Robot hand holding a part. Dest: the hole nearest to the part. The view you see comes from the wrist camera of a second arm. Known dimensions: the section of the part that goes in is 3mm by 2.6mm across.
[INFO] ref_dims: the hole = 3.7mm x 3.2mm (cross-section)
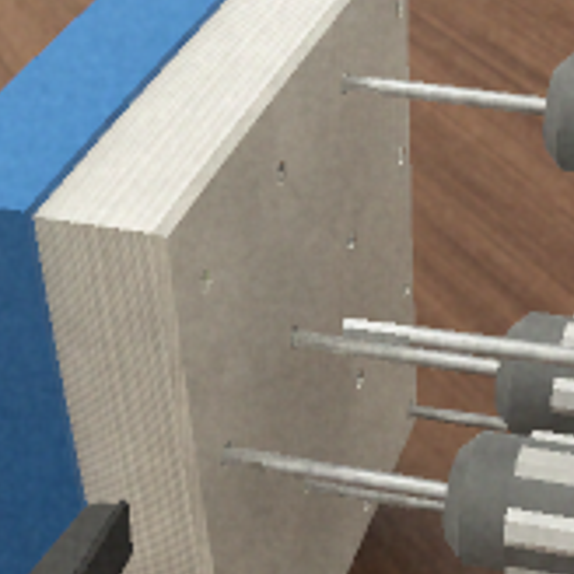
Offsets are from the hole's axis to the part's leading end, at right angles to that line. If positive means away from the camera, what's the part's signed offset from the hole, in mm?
+2.7 mm
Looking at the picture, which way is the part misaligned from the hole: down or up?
Down
